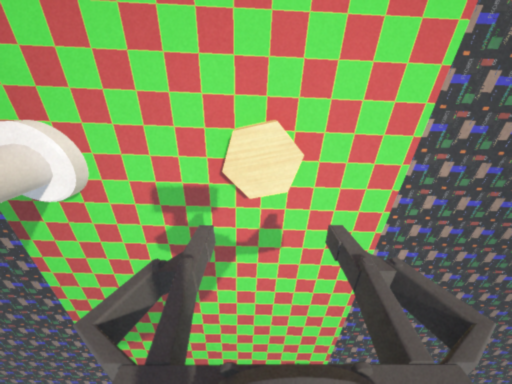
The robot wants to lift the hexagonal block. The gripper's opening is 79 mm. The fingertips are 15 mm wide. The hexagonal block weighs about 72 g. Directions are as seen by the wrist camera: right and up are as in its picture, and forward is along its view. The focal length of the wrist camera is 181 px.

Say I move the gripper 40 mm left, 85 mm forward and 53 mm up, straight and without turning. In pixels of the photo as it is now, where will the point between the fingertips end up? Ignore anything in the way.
[230, 172]

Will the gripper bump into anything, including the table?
Yes
